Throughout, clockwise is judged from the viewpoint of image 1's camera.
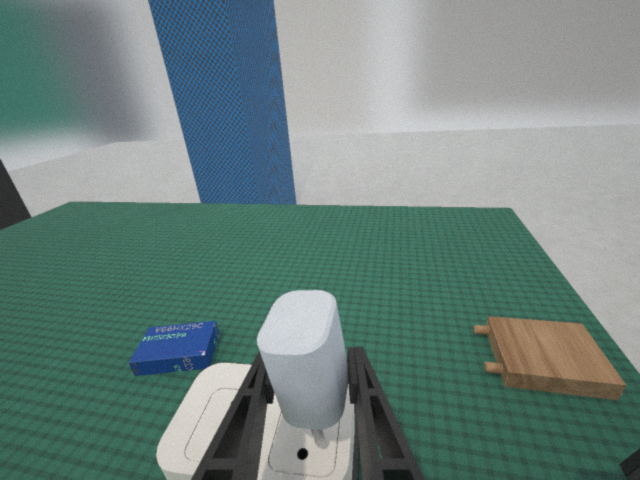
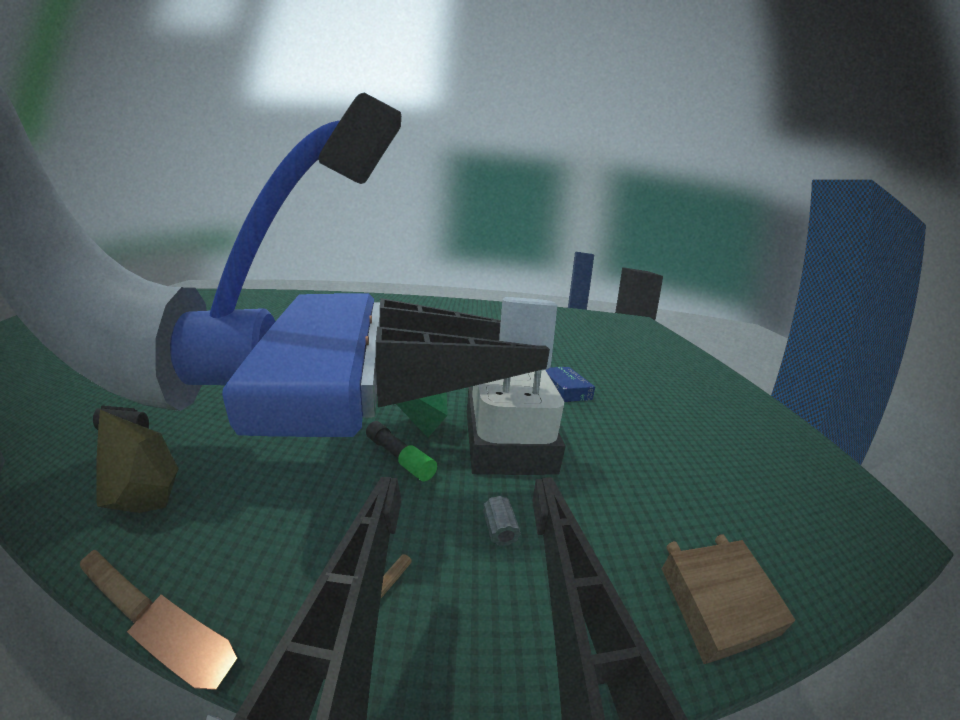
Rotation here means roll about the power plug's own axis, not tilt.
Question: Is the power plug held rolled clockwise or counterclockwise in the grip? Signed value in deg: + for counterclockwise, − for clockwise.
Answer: -12.0
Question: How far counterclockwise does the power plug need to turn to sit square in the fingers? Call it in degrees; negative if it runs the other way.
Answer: 12.0
